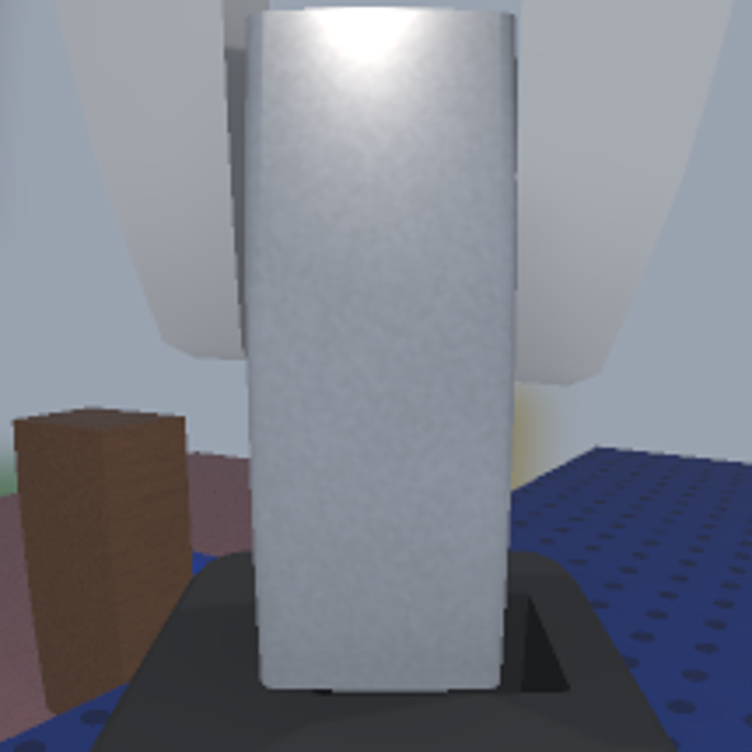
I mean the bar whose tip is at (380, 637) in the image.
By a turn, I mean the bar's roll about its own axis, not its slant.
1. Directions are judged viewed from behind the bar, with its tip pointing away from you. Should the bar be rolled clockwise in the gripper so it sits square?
Yes
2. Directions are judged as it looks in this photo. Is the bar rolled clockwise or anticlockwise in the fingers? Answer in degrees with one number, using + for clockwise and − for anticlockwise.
-11
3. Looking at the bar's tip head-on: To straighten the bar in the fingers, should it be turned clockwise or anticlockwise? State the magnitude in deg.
Anticlockwise, 11 deg
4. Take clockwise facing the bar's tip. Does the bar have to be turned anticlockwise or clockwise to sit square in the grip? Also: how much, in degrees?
Anticlockwise, 11 deg
